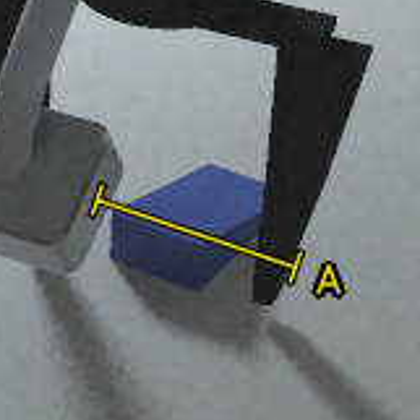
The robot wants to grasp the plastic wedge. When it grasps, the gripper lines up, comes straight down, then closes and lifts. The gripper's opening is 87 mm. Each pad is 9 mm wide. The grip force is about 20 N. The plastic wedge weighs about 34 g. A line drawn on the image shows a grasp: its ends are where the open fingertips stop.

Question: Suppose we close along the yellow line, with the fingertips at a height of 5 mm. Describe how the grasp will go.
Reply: It's held firmly, and lifts cleanly.
